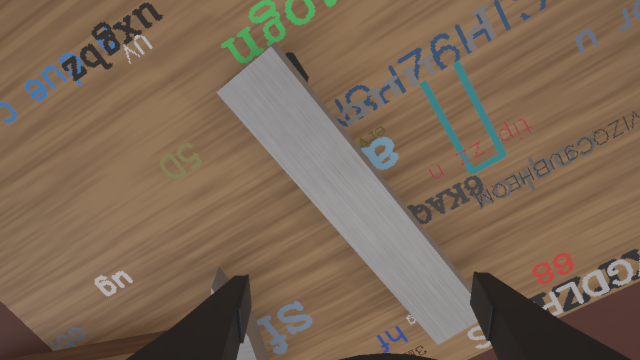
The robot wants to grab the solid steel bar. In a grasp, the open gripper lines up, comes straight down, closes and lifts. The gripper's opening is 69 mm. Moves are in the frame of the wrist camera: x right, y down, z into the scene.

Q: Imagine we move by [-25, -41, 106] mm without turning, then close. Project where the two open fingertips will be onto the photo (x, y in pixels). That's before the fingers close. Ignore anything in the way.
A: [232, 167] and [361, 165]

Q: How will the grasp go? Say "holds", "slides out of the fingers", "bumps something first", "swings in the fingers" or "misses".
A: bumps something first

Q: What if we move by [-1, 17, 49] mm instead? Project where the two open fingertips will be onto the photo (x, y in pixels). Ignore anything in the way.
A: [265, 303] and [432, 301]

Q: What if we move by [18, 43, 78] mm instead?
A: [311, 342] and [456, 340]

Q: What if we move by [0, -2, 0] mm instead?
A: [250, 284] and [471, 282]

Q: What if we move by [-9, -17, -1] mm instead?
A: [222, 237] and [445, 234]
